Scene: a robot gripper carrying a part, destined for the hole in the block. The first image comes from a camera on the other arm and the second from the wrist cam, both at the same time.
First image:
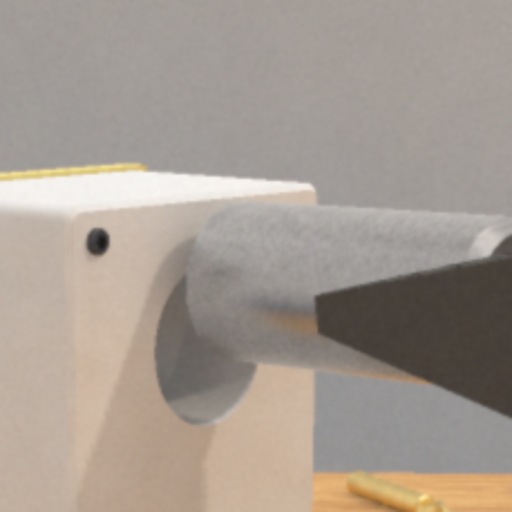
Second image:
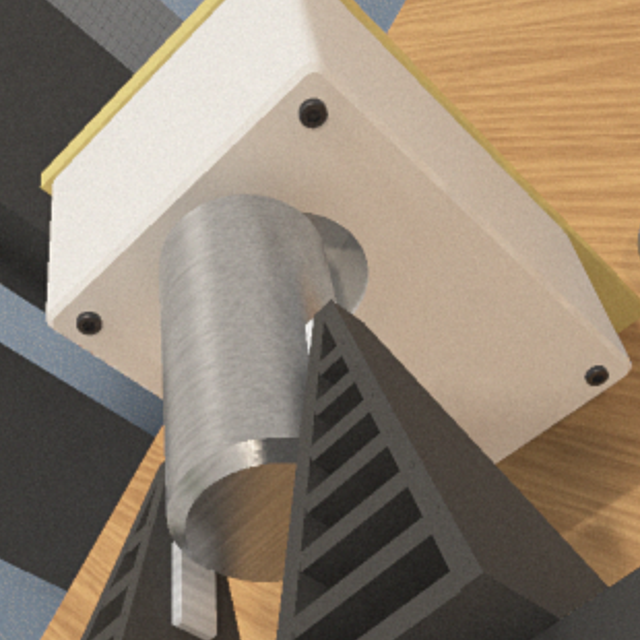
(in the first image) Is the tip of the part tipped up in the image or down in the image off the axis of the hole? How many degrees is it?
Down, 1 deg
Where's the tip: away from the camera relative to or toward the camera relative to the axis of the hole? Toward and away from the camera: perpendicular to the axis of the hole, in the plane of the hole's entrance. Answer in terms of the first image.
Toward
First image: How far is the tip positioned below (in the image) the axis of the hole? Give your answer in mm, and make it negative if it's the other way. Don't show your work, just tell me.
-10
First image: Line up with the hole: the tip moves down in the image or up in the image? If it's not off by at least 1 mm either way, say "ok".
Down
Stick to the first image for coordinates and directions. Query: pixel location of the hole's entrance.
[209, 344]
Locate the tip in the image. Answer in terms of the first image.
[229, 280]
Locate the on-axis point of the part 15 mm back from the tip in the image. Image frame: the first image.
[304, 286]
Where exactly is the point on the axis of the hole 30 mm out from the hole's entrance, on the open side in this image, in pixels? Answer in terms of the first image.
[361, 365]
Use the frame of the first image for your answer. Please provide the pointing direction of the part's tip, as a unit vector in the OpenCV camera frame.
[-0.76, -0.13, 0.64]
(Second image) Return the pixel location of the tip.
[241, 259]
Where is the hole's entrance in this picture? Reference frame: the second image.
[286, 283]
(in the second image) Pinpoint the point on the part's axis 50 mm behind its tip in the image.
[271, 506]
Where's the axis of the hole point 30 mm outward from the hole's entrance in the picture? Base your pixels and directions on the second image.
[311, 413]
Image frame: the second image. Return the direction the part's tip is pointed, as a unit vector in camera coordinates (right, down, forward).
[-0.09, -0.71, 0.69]
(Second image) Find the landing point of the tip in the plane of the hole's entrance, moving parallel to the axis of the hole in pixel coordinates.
[239, 244]
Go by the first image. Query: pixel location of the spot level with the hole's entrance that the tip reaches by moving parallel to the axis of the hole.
[210, 277]
